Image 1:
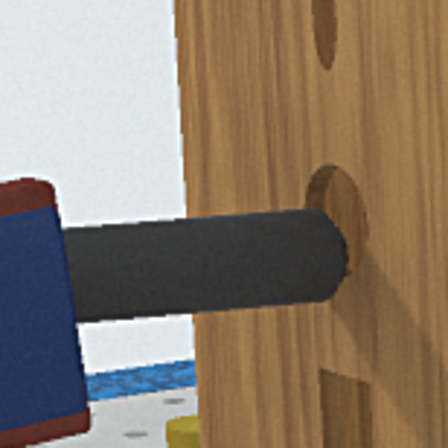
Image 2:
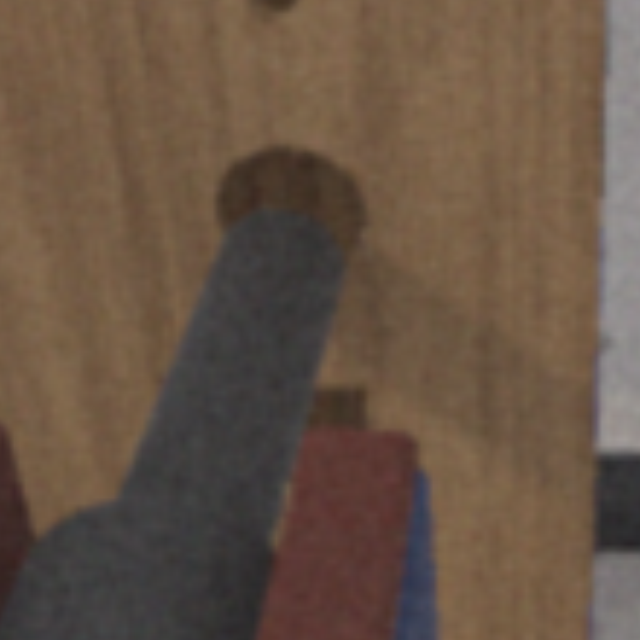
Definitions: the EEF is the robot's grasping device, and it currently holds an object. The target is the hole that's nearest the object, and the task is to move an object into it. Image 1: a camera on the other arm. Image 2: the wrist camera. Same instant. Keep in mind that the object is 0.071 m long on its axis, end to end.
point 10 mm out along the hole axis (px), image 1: (254, 230)
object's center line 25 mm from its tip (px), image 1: (127, 271)
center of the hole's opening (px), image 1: (335, 220)
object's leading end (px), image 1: (331, 253)
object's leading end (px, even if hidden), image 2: (285, 254)
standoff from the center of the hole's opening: 0 mm
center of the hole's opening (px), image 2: (291, 214)
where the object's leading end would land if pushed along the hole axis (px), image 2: (285, 253)
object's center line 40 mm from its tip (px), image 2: (176, 576)
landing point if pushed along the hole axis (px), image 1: (333, 253)
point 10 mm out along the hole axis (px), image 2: (270, 280)

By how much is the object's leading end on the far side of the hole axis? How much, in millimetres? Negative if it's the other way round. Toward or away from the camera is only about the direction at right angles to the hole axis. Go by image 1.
1

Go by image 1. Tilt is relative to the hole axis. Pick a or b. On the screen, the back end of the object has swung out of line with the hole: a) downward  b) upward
b

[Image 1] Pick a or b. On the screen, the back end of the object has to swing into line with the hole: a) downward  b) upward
a
